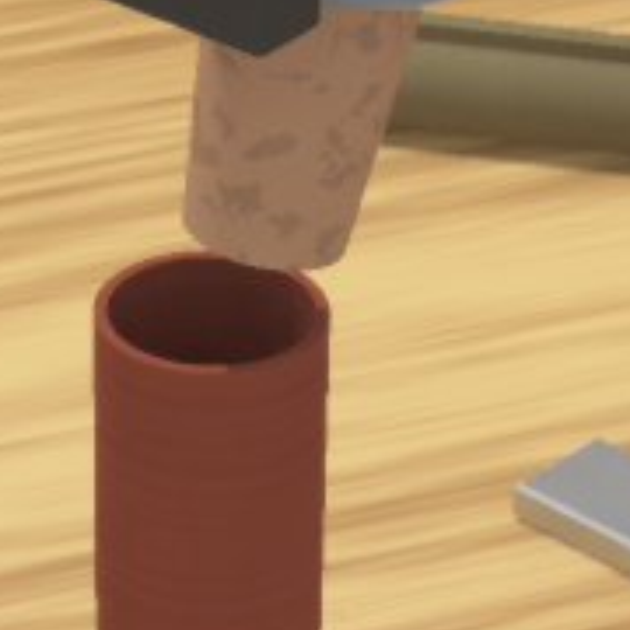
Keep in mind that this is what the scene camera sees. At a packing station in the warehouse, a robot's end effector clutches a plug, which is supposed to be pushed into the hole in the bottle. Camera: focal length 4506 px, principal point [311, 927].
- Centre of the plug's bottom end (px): [264, 233]
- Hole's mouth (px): [211, 310]
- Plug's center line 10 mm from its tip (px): [284, 135]
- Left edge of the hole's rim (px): [106, 308]
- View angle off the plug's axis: 66 degrees
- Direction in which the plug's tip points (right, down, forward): [-0.19, 0.82, 0.54]
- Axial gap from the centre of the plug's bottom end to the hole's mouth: 0.0108 m
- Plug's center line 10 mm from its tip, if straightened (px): [265, 138]
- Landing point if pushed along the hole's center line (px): [262, 331]
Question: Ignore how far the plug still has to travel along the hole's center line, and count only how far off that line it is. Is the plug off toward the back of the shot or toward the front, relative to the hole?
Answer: Toward the front
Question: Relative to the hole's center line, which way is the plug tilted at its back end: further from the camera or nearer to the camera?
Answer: Further
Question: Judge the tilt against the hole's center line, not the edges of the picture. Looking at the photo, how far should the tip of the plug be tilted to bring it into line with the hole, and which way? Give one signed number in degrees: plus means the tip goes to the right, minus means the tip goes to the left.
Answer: 10°
